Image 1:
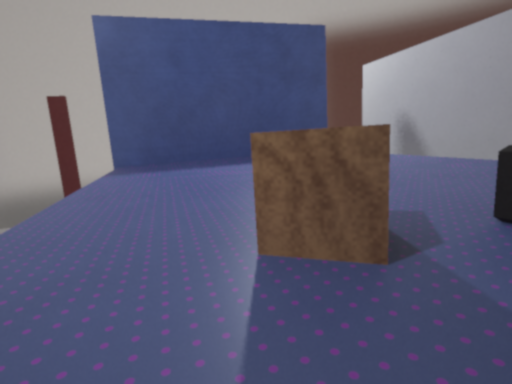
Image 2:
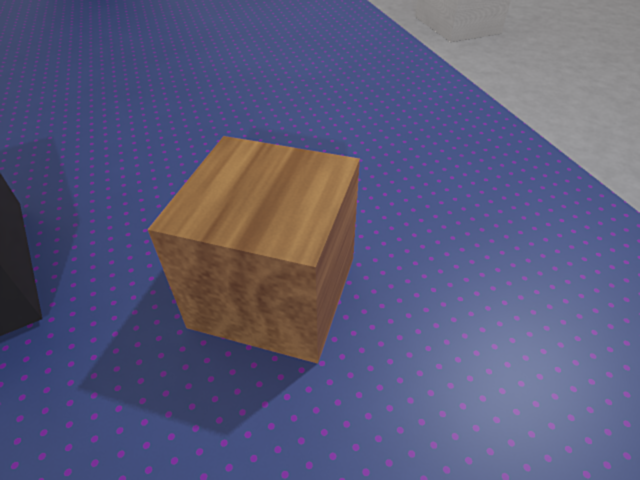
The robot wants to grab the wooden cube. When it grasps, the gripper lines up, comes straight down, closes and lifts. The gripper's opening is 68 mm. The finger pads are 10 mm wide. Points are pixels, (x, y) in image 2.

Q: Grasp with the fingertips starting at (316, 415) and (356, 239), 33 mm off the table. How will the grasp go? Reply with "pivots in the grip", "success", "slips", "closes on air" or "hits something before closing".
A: hits something before closing
